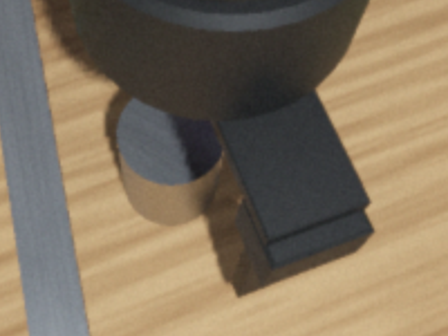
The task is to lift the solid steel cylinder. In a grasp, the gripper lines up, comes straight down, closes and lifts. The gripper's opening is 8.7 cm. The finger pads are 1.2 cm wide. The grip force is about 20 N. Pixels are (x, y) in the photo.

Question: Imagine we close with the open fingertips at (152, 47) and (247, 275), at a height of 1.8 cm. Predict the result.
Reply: It's held firmly, and lifts cleanly.
